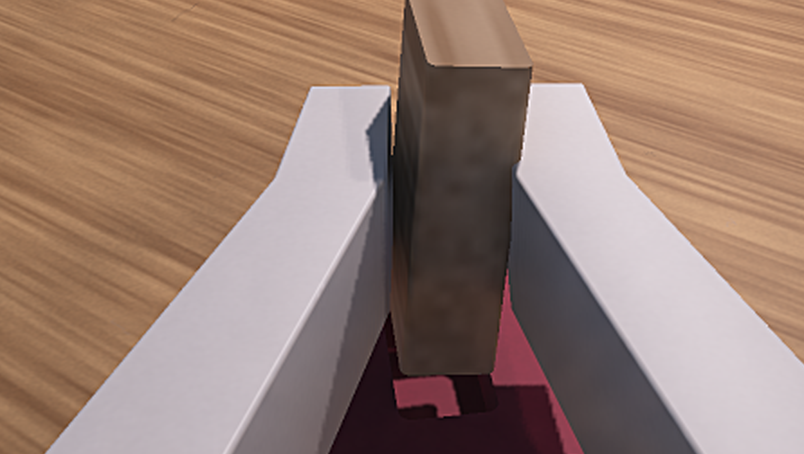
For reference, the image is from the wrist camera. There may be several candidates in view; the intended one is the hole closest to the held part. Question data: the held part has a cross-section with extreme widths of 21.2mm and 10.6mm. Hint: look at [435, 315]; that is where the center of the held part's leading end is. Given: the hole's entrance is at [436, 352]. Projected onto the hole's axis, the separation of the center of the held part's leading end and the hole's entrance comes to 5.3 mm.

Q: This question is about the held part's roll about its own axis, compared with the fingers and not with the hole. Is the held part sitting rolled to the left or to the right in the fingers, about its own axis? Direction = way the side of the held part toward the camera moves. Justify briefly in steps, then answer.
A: Across its leading end, its midline runs from [391, 316] to [480, 315]
Square in the fingers, that would run from [391, 313] to [480, 318]
So it's rolled about 7° to the right
So: Right
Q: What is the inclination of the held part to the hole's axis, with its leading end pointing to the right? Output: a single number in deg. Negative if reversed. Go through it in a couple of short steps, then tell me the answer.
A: Leading end at [435, 315]
30 mm back along its center line: [459, 87]
If it were straight, that would be at [433, 89]
The difference has a component of 25.5 px to the right
At about 9.31 px/mm, that's 25.5 / 9.31 = 2.7 mm
Its tail end leans asin(2.7 / 30) = 5° that way, so its leading end points to the left
So: -5
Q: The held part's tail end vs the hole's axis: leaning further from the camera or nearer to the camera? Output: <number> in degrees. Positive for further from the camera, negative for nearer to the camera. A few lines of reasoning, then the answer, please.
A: If it were straight, the held part would be seen about 52° from end-on
It's seen about 54° from end-on
Its tail end leans 54 - 52 = 2° further from the camera, so its leading end points nearer to the camera
So: +2
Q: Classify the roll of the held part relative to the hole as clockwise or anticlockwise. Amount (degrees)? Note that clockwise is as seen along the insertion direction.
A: Clockwise, 1°
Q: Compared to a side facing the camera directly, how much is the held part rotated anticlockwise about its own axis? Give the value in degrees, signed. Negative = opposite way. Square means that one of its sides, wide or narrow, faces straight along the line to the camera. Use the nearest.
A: +11
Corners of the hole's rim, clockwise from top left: [379, 300], [468, 292], [500, 410], [399, 421]
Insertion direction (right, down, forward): [0.01, 0.90, 0.43]
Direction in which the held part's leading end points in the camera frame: [-0.08, 0.91, 0.41]
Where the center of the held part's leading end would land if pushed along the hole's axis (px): [436, 351]
